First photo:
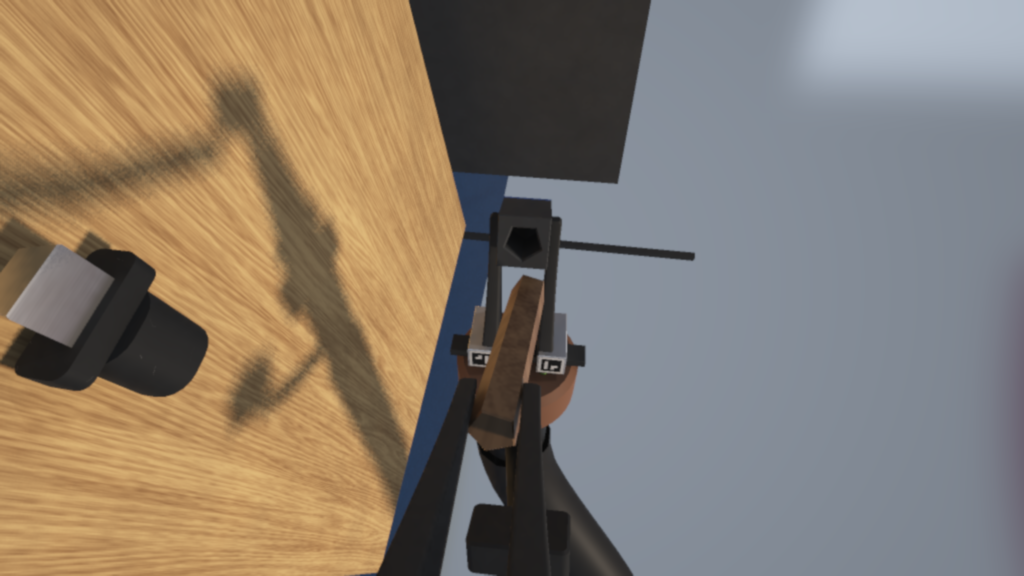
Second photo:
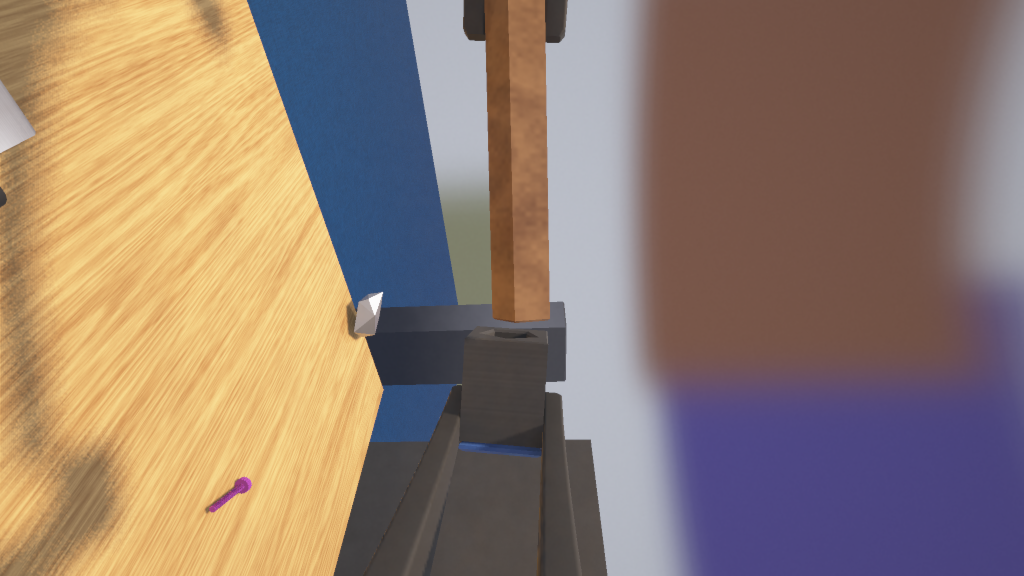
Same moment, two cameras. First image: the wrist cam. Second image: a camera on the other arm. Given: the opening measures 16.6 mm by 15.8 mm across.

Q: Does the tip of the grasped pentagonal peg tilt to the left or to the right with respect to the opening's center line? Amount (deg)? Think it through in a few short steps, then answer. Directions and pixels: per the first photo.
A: Tip at [529, 289]
50 mm back along its center line: [513, 350]
If it were straight, that would be at [524, 347]
The difference has a component of 10.6 px to the left
At about 2.71 px/mm, that's 10.6 / 2.71 = 3.9 mm
Its back end leans asin(3.9 / 50) = 4° that way, so its tip points to the right
Final answer: 4 deg right
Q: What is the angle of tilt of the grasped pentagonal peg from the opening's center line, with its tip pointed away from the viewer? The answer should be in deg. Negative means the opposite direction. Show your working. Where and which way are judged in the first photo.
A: Tip at [529, 289]
50 mm back along its center line: [513, 350]
If it were straight, that would be at [524, 347]
The difference has a component of 4.2 px away from the viewer
At about 2.31 px/mm, that's 4.2 / 2.31 = 1.8 mm
Its back end leans asin(1.8 / 50) = 2° that way, so its tip points toward the viewer
Final answer: -2
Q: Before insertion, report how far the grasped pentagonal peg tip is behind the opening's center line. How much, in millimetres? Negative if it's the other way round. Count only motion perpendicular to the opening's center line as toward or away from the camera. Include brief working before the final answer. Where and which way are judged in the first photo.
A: The first photo: tip at [529, 289], opening at [523, 243]
The second photo: tip at [523, 318], opening at [509, 333]
Let g be the gap along the axis, d the offset away from the first photo's camera, and s the offset to the right in the first photo
s ≈ 5.4 mm
In the first photo it looks 20.7 mm out along the axis: 0.34 g + 0.94 d - 0.03 s = 20.7
In the second photo it looks 4.3 mm out along the axis: 0.99 g - 0.15 d - 0.01 s = 4.3
Solving: g = 7.4 mm, d = 19.5 mm
Final answer: 19.5
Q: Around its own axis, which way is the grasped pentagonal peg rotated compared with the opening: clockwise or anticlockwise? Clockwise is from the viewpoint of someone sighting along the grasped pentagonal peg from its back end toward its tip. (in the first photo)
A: clockwise
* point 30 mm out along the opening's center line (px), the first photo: [519, 268]
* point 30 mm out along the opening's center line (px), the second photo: [514, 236]
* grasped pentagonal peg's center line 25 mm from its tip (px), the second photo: [521, 225]
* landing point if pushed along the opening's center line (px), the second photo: [521, 345]
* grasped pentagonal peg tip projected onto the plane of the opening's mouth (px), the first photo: [530, 282]
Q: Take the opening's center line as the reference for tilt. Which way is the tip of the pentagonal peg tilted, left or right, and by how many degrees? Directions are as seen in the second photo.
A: Right, 5 degrees
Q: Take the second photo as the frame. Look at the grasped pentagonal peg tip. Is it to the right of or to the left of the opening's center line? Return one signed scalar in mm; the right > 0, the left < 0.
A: 3.8
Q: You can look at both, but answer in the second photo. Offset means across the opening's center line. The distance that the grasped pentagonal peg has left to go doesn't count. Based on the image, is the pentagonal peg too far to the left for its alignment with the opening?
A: No
